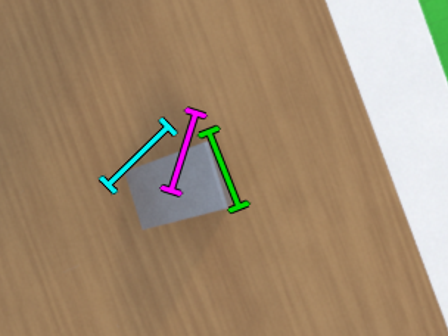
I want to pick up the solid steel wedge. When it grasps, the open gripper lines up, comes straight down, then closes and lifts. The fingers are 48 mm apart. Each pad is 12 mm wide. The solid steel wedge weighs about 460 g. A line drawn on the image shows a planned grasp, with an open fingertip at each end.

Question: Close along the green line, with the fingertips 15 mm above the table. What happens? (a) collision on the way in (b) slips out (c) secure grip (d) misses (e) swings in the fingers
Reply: c
